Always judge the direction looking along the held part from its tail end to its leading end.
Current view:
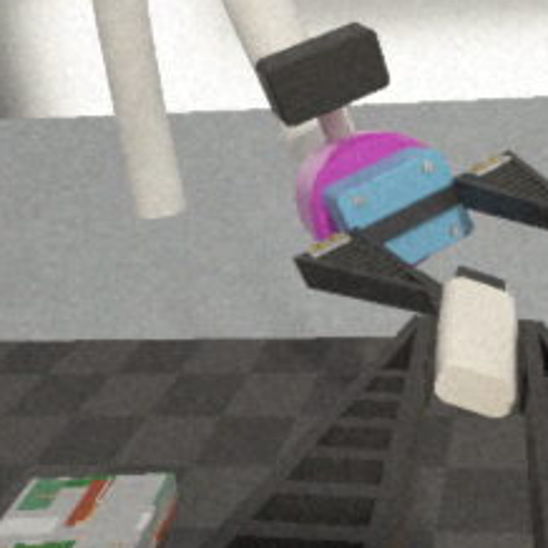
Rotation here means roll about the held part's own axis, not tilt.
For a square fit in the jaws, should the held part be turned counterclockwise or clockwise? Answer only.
counterclockwise
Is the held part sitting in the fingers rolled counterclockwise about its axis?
no
